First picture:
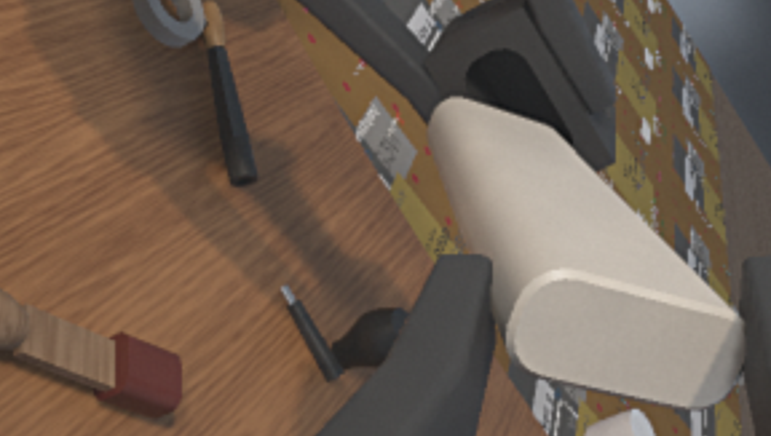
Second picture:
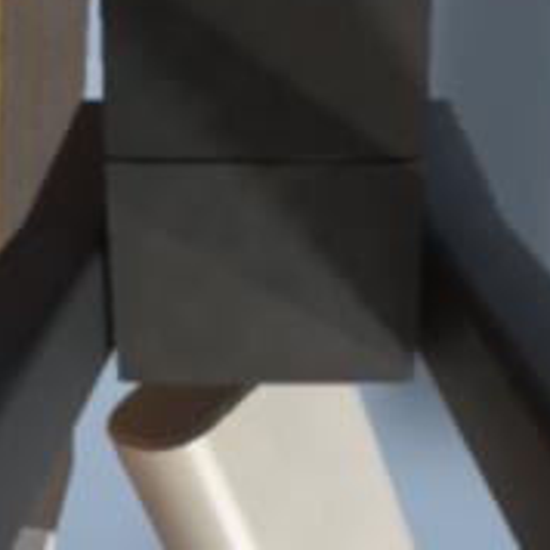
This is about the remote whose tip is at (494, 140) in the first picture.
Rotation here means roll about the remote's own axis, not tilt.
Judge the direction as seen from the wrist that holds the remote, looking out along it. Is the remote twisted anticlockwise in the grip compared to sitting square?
no
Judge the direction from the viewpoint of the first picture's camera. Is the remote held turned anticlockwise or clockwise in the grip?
clockwise
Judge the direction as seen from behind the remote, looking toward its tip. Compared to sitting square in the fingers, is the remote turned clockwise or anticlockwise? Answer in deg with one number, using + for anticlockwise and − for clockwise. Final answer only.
-20.4
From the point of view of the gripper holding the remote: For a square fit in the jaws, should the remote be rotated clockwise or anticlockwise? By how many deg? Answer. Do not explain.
20.4° anticlockwise
